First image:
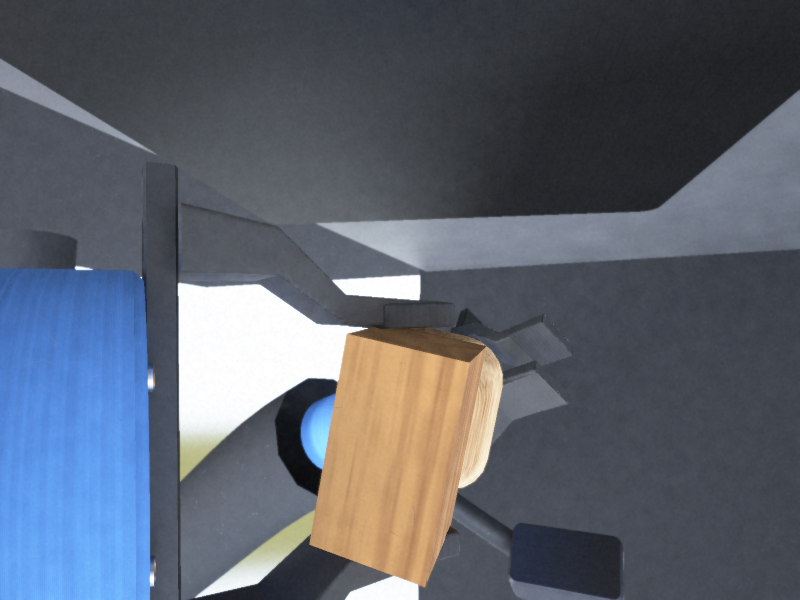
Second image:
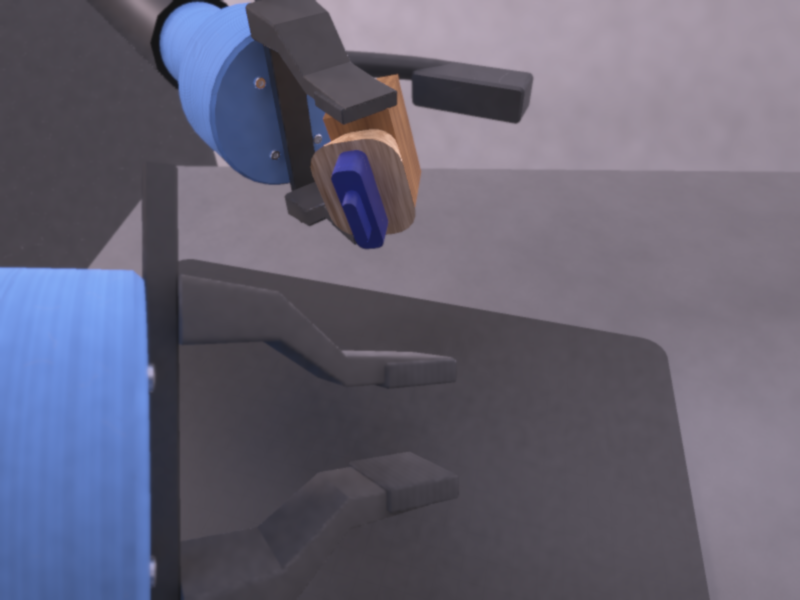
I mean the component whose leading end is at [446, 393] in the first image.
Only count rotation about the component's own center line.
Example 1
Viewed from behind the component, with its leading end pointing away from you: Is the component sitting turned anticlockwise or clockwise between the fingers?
clockwise
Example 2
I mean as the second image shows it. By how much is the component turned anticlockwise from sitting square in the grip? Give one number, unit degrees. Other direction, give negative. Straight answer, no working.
13
